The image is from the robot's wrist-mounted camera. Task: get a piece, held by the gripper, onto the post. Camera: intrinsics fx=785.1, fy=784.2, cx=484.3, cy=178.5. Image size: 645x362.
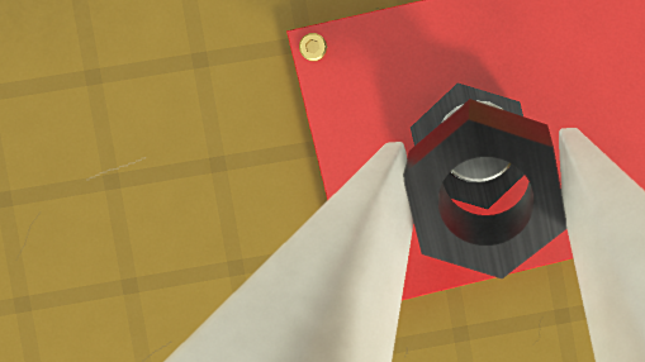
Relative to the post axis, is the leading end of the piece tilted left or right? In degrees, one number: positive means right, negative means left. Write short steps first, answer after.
Leading end at (485, 174)
10 mm back along its center line: (485, 194)
If it were straight, that would be at (488, 174)
The difference has a component of 2.9 px left
At about 5.79 px/mm, that's 2.9 / 5.79 = 0.5 mm
Its tail end leans asin(0.5 / 10) = 3° that way, so its leading end points right
So: 3
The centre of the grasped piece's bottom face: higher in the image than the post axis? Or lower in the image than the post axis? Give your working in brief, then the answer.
Leading end at (485, 174), post at (478, 141)
Gap along the axis ≈ 4.8 mm
Pushed straight on, it lands at (484, 174)
Its miss has a component of 33.4 px down in the image
Scale that way ≈ 5.23 px/mm
Offset = 33.4 / 5.23 = 6.4 mm
So: lower
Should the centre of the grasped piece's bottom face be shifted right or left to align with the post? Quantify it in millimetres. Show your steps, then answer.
Leading end at (485, 174), post at (478, 141)
Gap along the axis ≈ 4.8 mm
Pushed straight on, it lands at (484, 174)
Its miss has a component of 6.2 px right
Scale that way ≈ 5.23 px/mm
Offset = 6.2 / 5.23 = 1.2 mm
So: left, 1.2 mm
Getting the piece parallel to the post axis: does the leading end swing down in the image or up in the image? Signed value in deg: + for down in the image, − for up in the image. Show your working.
Leading end at (485, 174)
10 mm back along its center line: (485, 194)
If it were straight, that would be at (488, 174)
The difference has a component of 19.6 px down in the image
At about 5.79 px/mm, that's 19.6 / 5.79 = 3.4 mm
Its tail end leans asin(3.4 / 10) = 20° that way, so its leading end points up in the image
So: 20
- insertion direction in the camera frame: [-0.05, -0.01, 1.00]
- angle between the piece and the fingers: 0°
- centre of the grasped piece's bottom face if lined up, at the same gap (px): (479, 140)
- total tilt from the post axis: 20°
